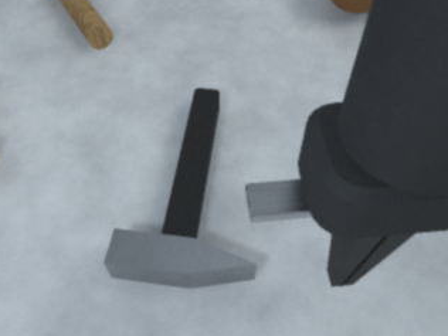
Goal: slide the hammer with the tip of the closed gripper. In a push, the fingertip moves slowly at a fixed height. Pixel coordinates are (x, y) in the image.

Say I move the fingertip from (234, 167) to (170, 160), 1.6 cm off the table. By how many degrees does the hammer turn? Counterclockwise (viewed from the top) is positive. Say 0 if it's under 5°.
24
